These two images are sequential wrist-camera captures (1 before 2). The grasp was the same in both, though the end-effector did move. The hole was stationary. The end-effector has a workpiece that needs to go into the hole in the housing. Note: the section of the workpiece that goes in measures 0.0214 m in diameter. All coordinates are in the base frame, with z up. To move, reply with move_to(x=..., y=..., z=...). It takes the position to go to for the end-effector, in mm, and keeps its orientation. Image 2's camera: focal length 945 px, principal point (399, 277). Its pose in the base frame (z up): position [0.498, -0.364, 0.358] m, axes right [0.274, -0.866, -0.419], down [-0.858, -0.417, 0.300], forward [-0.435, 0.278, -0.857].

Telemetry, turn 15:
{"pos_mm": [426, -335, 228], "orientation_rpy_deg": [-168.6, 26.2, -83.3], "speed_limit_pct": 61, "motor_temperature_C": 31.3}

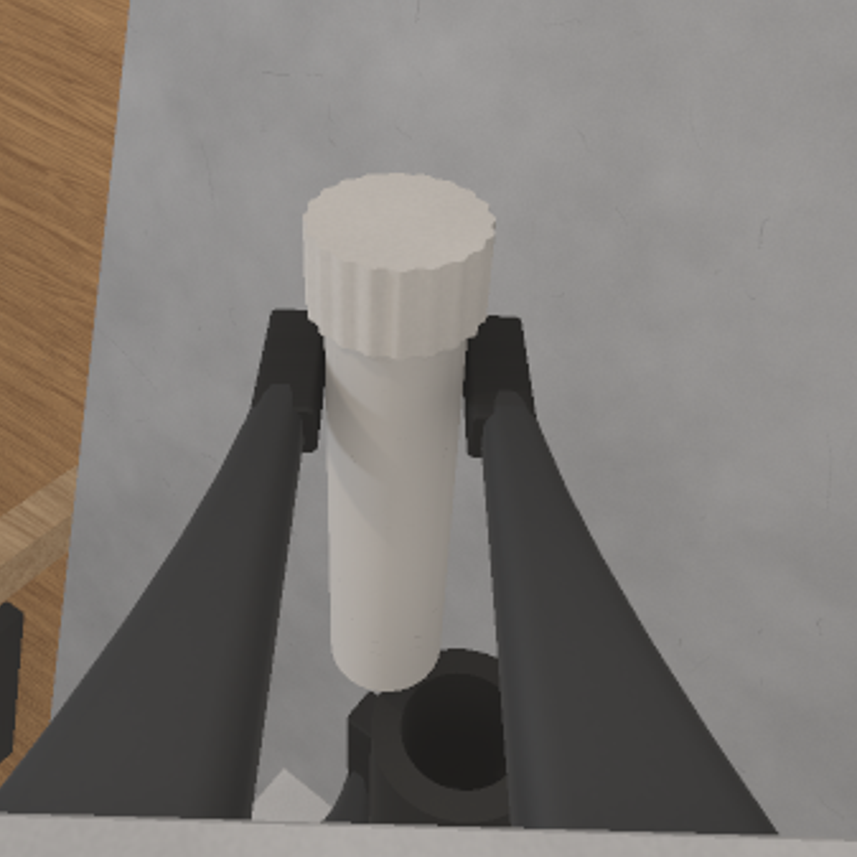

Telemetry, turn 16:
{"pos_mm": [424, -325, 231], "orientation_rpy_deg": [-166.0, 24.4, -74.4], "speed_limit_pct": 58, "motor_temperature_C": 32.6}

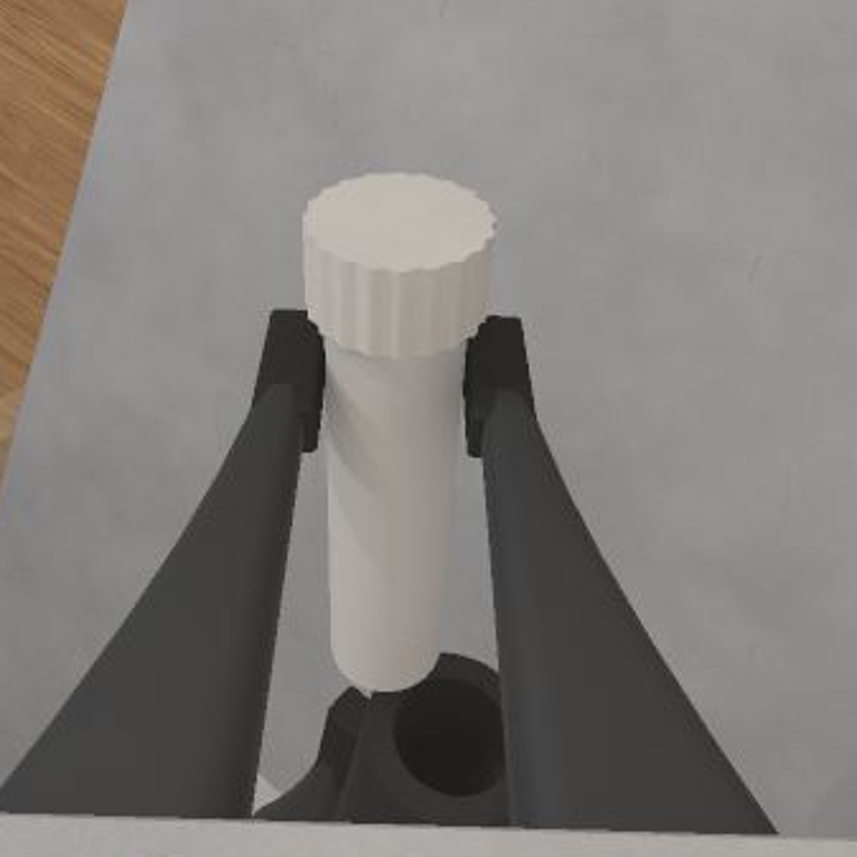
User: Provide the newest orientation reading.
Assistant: [-166.0, 24.4, -74.4]
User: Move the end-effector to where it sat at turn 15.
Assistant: move_to(x=426, y=-335, z=228)
